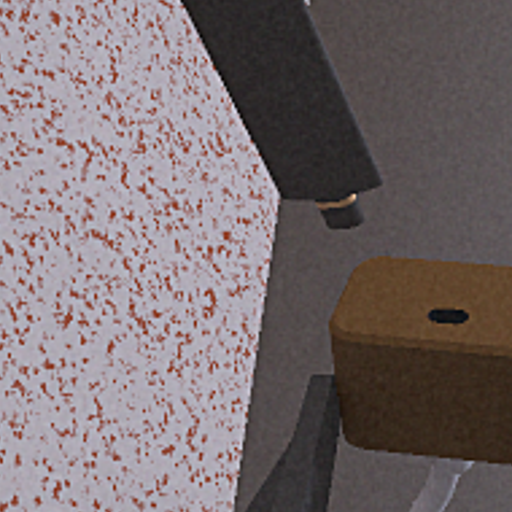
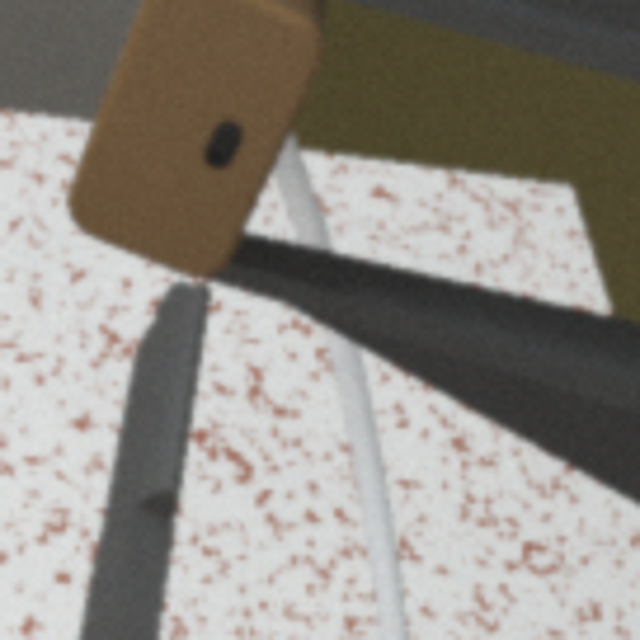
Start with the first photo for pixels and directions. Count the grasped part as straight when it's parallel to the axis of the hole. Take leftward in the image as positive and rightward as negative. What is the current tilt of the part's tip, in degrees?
-17°
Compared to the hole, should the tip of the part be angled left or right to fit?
Left.
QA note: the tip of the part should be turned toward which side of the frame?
Left
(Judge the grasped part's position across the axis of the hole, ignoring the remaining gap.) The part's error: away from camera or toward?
Away from the camera.
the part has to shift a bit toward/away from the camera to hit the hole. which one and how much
toward, 2.3 mm
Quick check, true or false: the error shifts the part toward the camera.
False
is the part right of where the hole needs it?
no
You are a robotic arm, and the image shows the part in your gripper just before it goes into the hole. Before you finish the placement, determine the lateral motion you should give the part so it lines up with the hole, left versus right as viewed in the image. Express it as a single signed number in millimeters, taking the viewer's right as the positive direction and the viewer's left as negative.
+10.9 mm
